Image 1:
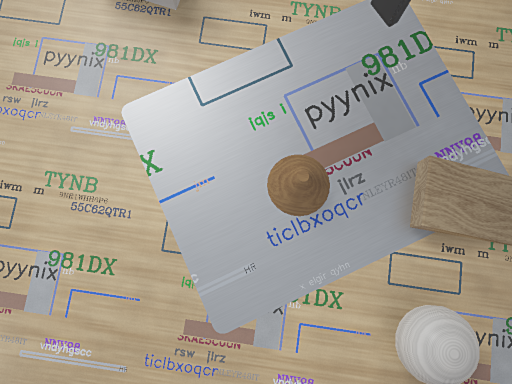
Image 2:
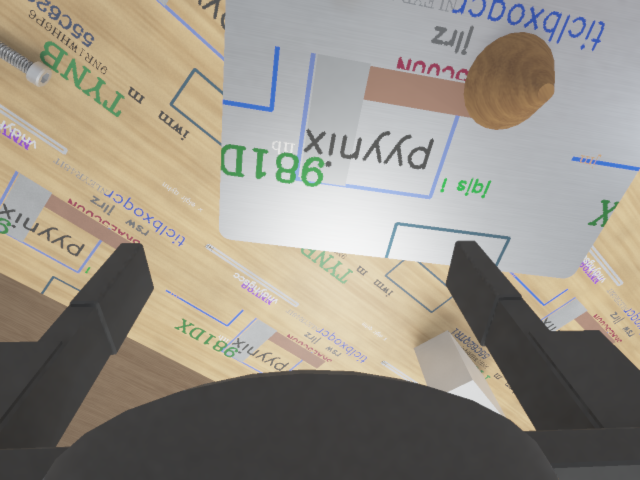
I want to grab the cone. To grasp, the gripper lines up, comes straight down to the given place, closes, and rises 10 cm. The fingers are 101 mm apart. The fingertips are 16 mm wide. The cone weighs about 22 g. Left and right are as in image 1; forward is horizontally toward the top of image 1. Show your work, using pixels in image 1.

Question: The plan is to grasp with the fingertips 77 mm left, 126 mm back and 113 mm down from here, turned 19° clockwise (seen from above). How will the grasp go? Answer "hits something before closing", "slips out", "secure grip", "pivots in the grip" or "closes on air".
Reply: Open fingertips: (248, 219) and (367, 189)
Their height above the table: 19 mm
Way in: clear.
The fingers overlap it by 6 mm from their tips.
They meet a corner or a slope.
That's too steep for friction to hold.
Answer: slips out
